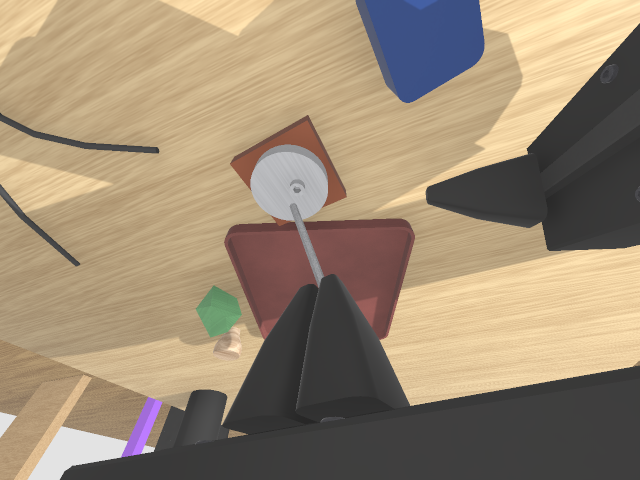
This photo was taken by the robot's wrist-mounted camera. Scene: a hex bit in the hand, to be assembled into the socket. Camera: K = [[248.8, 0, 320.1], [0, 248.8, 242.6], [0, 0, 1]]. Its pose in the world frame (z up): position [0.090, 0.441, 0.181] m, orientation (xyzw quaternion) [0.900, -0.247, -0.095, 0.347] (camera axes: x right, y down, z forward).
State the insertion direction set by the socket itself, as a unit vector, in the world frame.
[0.00, 0.00, -1.00]

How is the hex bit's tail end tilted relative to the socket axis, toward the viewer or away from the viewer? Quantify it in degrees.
6° away

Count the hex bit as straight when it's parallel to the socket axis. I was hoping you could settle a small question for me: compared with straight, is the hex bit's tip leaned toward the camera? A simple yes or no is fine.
Yes

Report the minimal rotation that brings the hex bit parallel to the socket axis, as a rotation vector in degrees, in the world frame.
[-17, -11, 0]

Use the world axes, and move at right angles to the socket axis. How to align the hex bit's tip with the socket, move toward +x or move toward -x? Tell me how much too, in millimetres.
2.3 mm +x

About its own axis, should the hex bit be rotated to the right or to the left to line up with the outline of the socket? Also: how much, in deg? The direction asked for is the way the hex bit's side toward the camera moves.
Hard to tell from this view: somewhere between 8° left and 31° right. A closer look or another angle would help.

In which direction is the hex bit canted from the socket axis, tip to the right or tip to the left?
Left

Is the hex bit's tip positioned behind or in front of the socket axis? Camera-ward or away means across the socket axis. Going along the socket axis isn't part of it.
Behind
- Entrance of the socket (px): [296, 190]
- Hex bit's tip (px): [292, 205]
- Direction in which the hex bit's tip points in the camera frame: [-0.31, -0.75, 0.59]
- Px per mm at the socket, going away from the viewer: 1.6
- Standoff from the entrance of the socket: 11.9 mm
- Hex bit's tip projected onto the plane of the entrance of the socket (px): [294, 193]
